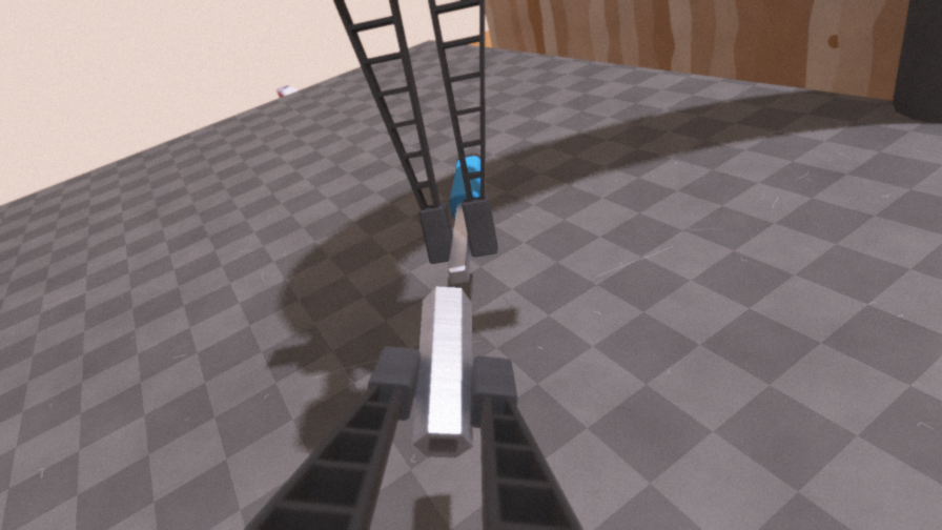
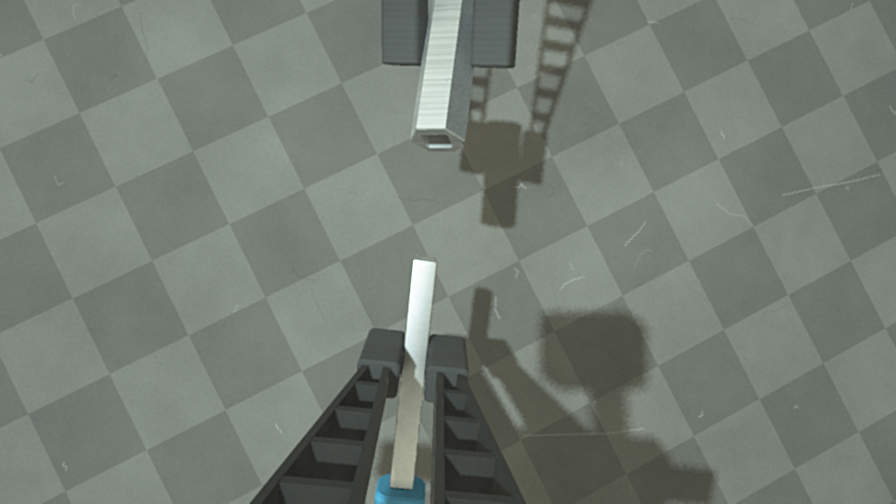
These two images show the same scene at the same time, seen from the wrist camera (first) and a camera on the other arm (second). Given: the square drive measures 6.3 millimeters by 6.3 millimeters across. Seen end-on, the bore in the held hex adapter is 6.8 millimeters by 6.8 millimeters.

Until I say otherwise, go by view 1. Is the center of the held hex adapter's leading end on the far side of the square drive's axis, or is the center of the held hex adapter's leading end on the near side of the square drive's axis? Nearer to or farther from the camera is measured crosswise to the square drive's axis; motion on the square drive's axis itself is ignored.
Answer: Near side
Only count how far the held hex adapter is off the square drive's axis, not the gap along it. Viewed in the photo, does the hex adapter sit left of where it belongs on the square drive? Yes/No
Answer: Yes
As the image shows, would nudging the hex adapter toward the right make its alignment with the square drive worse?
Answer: No
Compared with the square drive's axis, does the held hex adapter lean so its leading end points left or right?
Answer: Left
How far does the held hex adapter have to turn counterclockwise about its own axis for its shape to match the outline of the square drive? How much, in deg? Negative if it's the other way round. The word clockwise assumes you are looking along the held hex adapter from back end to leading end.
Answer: 17
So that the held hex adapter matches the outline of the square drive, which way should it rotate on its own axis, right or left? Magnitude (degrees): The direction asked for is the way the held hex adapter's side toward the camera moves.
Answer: Left, 17°
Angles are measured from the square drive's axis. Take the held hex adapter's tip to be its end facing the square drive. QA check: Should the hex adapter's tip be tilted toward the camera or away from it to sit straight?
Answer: The tip should be tilted 17° away from the camera.
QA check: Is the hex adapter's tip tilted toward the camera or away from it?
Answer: The tip is tilted 17° toward the camera.
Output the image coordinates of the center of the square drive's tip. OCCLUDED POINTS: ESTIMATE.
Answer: (458, 276)
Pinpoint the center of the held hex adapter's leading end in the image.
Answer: (447, 300)
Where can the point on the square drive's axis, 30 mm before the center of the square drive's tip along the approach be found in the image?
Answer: (452, 326)
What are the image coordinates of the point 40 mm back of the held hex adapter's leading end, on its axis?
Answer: (443, 428)
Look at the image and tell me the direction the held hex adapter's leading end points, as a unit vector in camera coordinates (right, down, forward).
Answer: [-0.01, -0.71, 0.70]
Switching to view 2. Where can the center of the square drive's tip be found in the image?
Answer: (425, 256)
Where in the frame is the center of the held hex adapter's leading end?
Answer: (437, 141)
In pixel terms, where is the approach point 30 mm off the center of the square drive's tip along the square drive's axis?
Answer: (437, 142)
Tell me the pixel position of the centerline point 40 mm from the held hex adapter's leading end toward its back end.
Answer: (455, 4)
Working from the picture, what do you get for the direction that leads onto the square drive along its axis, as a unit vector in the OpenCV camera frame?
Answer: [-0.11, 0.99, 0.05]
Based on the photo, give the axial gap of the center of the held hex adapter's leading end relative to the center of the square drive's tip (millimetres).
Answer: 29.1 mm
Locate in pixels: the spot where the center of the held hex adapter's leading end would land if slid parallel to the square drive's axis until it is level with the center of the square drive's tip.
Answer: (424, 258)
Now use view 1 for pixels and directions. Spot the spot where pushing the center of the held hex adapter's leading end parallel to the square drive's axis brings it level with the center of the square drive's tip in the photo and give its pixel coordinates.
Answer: (453, 255)
